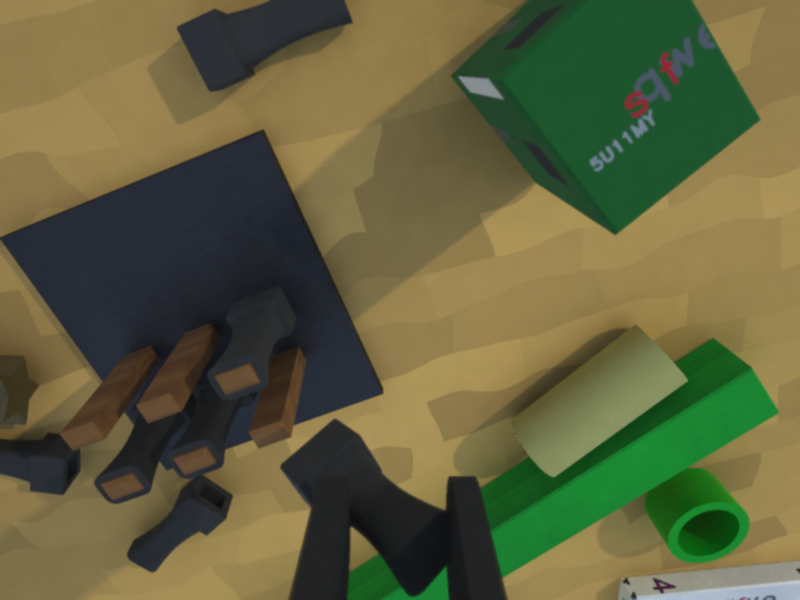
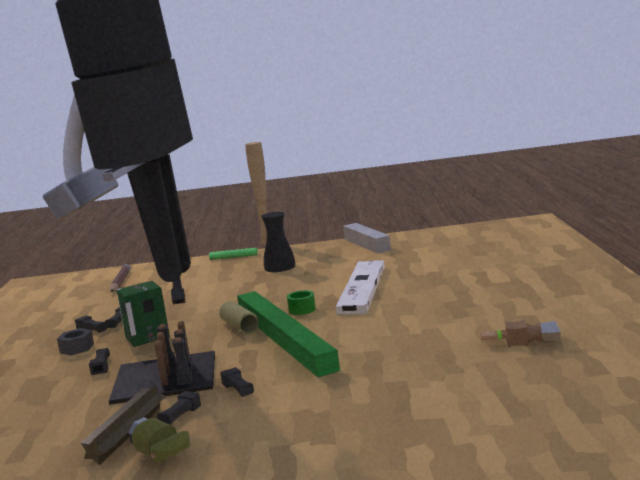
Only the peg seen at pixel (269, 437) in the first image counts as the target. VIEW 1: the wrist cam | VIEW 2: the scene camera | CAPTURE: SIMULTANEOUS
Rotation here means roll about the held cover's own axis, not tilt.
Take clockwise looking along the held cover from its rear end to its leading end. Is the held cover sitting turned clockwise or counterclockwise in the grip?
Counterclockwise
